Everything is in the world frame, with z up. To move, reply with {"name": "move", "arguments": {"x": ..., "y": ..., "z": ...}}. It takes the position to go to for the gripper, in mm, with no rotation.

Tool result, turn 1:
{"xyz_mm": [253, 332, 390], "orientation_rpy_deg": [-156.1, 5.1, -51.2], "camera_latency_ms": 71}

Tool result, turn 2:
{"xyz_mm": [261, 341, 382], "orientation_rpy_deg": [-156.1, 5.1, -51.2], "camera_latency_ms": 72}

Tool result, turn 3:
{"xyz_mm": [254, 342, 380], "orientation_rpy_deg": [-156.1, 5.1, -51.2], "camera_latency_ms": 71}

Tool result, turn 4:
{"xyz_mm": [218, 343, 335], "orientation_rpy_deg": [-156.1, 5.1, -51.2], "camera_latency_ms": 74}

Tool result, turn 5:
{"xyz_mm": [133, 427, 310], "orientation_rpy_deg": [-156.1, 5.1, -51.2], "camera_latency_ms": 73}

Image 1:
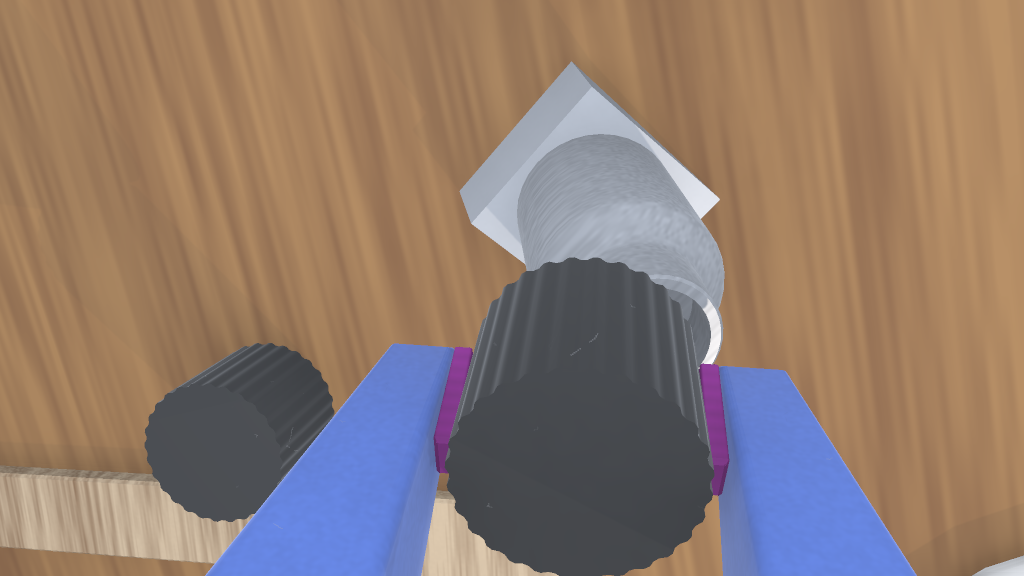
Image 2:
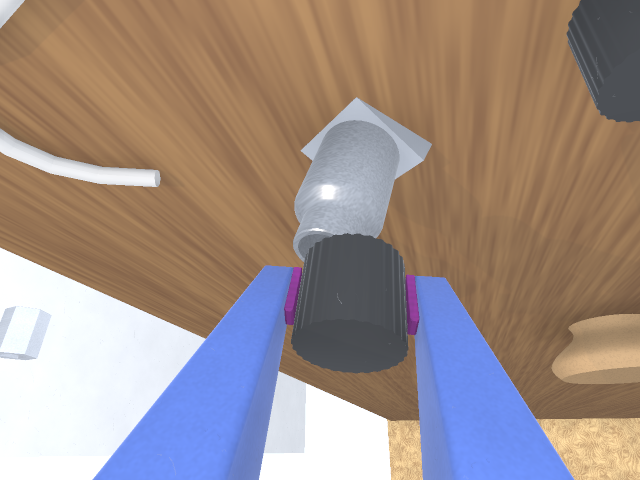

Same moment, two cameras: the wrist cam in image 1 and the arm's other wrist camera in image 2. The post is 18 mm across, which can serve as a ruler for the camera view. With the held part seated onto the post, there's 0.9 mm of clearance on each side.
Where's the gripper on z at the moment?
310
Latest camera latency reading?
73 ms
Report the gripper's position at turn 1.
[253, 332, 390]
